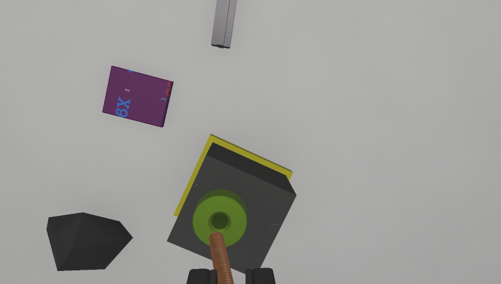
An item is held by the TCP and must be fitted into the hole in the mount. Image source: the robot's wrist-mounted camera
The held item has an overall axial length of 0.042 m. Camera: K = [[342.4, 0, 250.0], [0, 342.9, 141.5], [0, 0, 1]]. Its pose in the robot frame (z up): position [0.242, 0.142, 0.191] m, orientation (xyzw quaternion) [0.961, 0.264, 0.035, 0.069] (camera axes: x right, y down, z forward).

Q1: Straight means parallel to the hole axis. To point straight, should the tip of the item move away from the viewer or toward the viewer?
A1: away

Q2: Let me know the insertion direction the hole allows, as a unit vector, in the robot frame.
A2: [0.00, 0.00, -1.00]

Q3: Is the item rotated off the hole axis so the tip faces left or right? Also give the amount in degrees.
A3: left, 11.3°

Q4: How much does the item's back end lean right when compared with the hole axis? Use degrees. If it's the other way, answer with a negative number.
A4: 11.3

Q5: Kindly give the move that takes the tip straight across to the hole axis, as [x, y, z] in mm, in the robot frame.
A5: [-0.8, 3.4, 0.0]

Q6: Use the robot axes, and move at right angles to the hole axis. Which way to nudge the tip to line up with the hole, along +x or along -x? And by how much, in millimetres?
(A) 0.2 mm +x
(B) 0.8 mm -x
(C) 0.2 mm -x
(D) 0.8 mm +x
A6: B

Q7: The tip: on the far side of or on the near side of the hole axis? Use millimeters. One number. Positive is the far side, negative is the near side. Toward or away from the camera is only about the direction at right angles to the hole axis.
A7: 3.4

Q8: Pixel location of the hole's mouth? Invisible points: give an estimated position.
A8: (219, 222)

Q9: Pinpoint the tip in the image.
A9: (216, 237)

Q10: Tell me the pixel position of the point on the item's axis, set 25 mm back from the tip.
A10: (224, 280)

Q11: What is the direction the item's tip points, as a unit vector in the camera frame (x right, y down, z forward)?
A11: [-0.20, -0.31, 0.93]

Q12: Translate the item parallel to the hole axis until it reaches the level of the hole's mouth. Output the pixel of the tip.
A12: (217, 229)

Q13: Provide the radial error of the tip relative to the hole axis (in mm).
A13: 3.4 mm
